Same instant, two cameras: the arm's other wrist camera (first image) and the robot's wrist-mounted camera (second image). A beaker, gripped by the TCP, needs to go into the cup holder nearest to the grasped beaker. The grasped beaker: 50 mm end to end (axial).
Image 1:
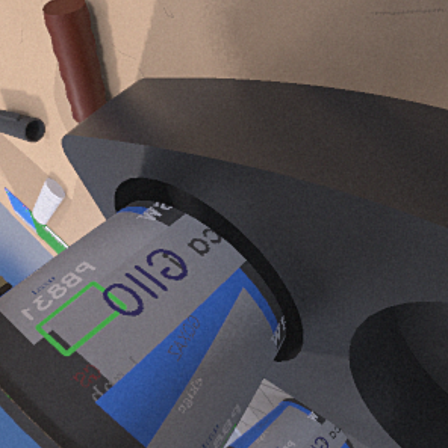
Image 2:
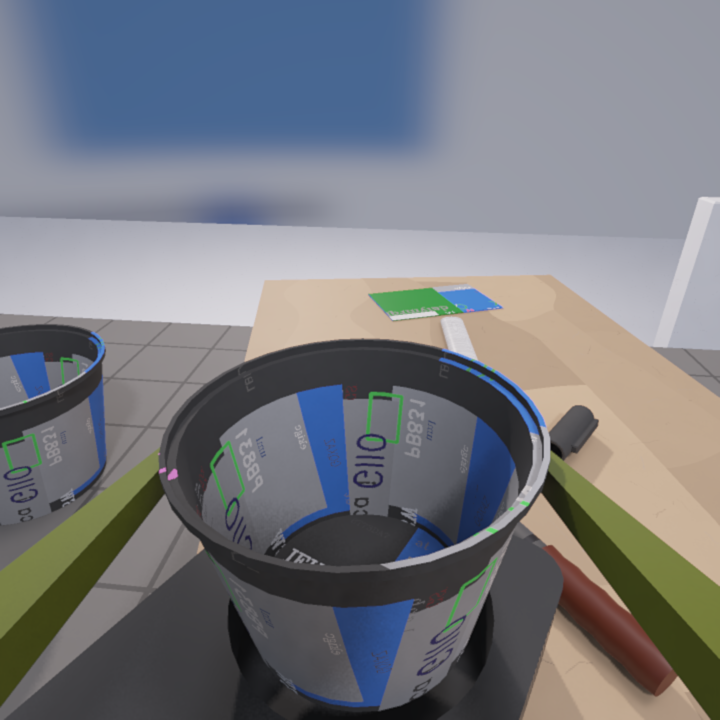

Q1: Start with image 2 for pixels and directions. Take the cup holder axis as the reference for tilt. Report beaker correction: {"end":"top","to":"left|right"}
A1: {"end":"top","to":"right"}

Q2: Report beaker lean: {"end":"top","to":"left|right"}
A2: {"end":"top","to":"left"}

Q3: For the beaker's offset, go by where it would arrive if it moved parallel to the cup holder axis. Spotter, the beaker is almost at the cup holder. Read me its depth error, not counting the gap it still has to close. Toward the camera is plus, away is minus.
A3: +1.2 mm
